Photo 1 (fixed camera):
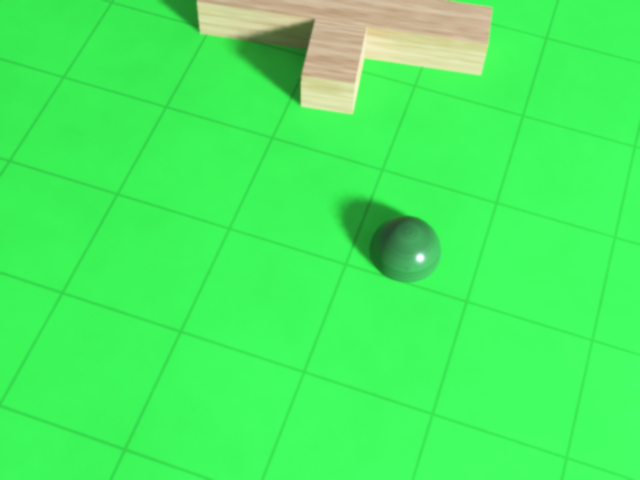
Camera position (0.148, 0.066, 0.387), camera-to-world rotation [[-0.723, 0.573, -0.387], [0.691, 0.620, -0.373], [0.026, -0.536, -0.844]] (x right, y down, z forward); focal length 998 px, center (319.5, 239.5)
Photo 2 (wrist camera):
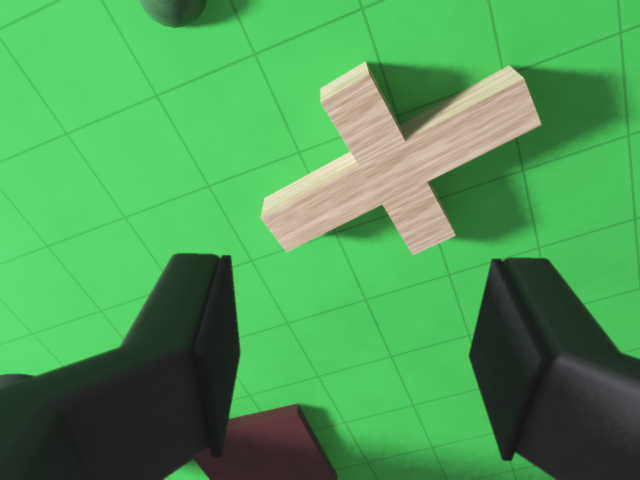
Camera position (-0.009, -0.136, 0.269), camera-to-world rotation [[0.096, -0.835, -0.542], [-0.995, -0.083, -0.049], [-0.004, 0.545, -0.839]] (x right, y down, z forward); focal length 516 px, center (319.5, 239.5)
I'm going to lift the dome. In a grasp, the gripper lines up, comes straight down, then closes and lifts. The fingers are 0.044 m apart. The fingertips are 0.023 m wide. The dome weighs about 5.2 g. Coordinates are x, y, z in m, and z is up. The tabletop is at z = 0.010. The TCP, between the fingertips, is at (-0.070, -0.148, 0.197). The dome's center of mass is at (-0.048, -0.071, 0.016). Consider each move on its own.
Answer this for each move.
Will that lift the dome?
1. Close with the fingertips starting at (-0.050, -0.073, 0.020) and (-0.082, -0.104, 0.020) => No
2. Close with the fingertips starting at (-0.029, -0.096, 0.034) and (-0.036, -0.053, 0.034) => No
